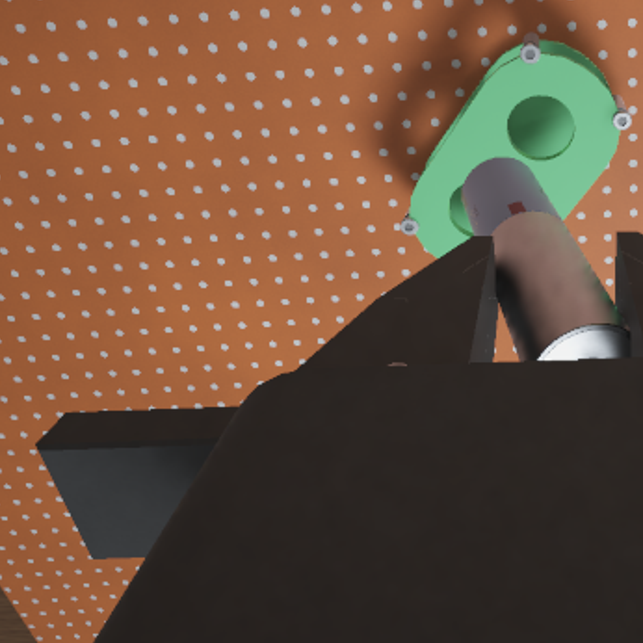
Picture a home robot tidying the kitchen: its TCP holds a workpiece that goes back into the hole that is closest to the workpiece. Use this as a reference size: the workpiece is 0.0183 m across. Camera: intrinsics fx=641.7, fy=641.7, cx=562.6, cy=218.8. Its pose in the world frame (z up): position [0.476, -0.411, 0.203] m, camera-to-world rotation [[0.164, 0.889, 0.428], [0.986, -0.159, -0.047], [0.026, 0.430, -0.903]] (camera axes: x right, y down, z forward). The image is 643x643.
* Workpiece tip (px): [499, 191]
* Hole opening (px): [540, 128]
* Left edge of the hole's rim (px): [506, 125]
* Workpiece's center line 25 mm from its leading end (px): [524, 243]
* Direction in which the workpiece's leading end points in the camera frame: [-0.29, -0.47, 0.84]
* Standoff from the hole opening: 39.1 mm
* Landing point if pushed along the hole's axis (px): [508, 139]
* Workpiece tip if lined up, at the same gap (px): [539, 178]
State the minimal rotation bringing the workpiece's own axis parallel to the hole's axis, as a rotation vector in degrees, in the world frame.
[15, -6, 0]
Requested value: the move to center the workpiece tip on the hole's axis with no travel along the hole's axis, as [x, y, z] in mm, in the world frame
[-1.6, 10.0, 0.0]
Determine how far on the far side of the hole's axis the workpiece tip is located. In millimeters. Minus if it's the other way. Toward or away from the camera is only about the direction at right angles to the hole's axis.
4.3
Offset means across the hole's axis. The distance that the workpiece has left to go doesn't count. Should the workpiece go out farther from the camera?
No
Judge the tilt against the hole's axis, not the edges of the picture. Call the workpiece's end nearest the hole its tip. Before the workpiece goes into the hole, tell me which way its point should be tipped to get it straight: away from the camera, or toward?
Away
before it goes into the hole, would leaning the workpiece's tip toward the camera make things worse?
yes
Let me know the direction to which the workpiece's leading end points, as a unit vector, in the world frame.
[-0.10, -0.25, -0.96]
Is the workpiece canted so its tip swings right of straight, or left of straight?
Left
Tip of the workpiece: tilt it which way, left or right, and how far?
16° to the right
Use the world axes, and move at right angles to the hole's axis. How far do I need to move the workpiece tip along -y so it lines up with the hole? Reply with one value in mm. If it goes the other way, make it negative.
-10.0
